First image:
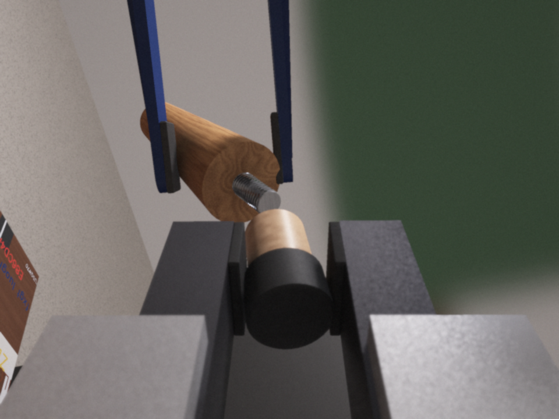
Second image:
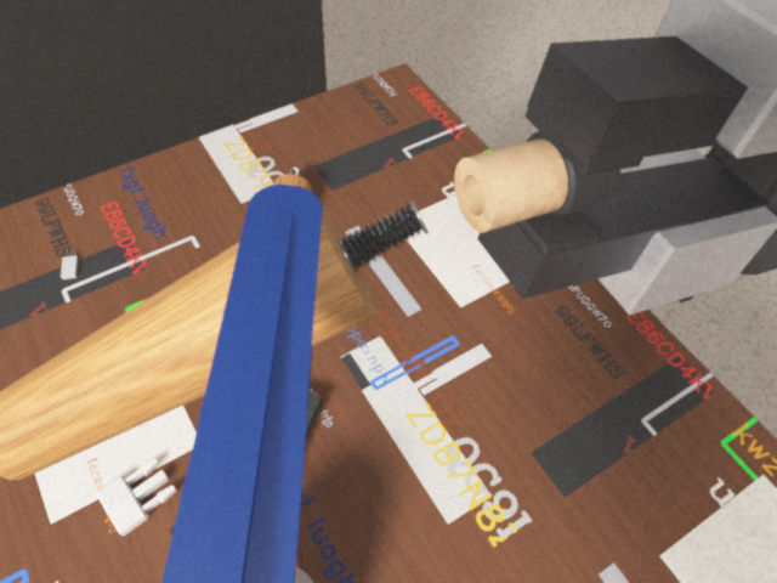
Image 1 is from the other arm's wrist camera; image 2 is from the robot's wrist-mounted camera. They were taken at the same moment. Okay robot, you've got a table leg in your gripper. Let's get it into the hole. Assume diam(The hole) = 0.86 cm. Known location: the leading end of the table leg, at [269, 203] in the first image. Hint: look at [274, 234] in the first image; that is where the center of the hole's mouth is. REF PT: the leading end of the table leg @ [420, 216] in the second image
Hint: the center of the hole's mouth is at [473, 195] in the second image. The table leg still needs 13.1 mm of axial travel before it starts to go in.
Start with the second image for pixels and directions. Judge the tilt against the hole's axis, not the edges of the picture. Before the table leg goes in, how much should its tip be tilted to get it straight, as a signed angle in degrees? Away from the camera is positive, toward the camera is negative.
+21°
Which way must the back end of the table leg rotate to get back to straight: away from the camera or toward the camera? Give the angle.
Toward the camera, 21°
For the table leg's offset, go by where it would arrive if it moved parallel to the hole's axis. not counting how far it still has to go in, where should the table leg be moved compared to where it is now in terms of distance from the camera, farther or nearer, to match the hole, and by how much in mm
farther, 1 mm
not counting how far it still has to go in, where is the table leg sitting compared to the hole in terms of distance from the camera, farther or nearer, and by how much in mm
nearer, 1 mm
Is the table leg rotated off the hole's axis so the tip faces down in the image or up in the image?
Up
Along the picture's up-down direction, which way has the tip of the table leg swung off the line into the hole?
Upward
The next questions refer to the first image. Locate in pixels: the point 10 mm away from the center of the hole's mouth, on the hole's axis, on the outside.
[270, 214]
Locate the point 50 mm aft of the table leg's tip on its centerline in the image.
[201, 153]
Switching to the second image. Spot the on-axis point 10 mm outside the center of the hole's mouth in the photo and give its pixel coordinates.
[430, 207]
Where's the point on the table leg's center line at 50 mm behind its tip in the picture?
[202, 333]
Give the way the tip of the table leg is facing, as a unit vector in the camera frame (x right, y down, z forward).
[0.88, -0.47, -0.06]
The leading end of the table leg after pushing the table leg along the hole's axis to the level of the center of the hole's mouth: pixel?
[477, 199]
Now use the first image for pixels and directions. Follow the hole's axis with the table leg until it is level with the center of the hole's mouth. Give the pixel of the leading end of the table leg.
[274, 230]
